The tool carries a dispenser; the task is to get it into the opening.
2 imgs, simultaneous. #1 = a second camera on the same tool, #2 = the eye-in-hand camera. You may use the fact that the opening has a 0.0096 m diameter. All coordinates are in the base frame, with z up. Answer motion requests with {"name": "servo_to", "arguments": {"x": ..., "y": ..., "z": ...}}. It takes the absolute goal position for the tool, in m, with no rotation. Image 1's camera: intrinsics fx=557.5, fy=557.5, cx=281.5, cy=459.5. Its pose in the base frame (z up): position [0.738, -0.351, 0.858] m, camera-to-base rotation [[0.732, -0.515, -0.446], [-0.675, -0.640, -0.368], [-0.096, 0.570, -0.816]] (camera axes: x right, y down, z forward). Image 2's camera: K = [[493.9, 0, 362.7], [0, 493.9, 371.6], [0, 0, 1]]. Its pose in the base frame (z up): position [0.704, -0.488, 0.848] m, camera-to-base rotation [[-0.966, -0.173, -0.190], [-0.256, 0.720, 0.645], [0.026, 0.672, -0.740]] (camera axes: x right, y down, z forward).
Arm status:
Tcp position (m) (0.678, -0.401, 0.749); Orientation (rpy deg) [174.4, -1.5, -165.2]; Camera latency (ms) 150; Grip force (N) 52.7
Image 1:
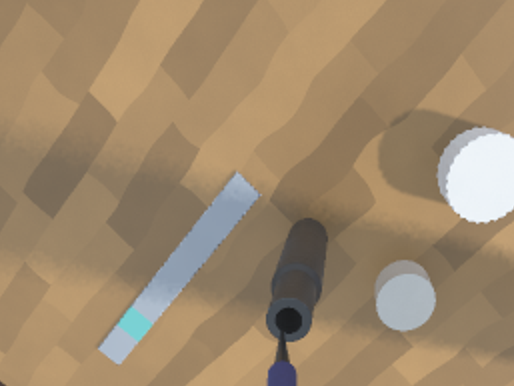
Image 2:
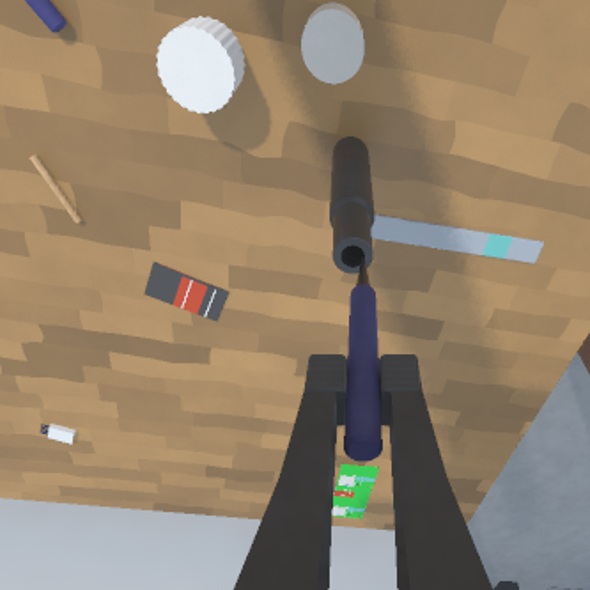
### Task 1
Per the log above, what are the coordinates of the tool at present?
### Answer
(0.678, -0.401, 0.749)
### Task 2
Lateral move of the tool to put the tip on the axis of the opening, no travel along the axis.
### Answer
{"name": "servo_to", "arguments": {"x": 0.682, "y": -0.400, "z": 0.749}}
